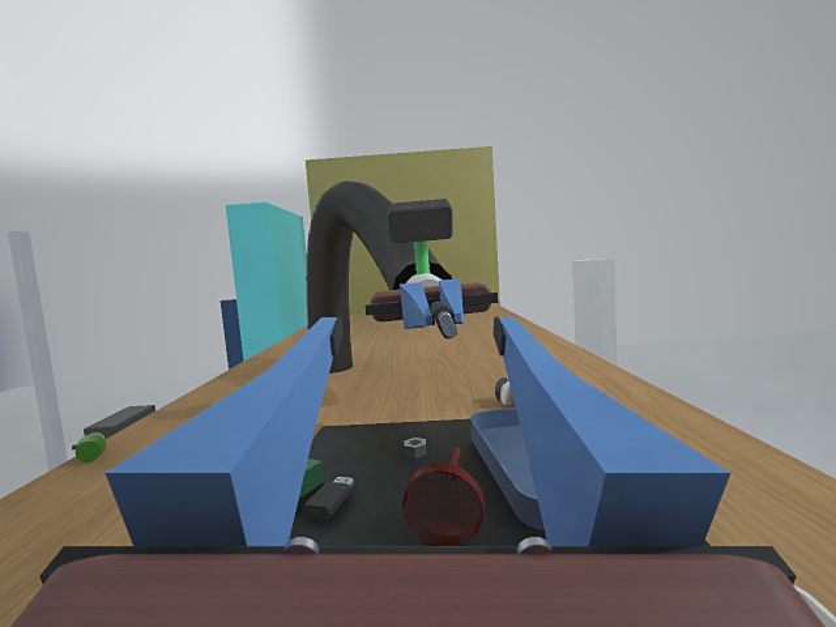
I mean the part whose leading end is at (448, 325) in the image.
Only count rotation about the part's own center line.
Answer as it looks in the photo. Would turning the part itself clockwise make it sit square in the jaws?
Yes
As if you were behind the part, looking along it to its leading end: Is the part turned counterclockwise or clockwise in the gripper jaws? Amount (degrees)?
Clockwise, 16.1°
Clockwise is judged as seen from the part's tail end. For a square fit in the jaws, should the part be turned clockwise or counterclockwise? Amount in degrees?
Counterclockwise, 16.1°
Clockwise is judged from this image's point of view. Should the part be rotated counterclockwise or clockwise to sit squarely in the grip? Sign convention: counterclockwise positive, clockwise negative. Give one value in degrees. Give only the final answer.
-16.1
